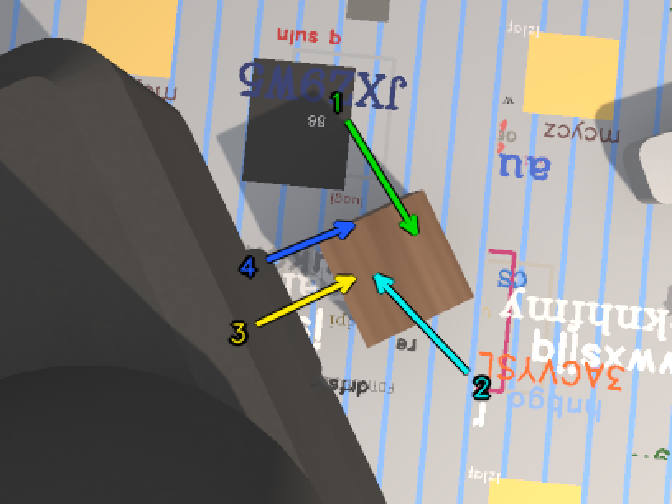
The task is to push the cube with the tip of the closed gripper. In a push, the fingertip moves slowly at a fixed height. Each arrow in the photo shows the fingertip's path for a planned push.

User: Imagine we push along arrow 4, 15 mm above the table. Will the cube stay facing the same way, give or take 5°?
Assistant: No
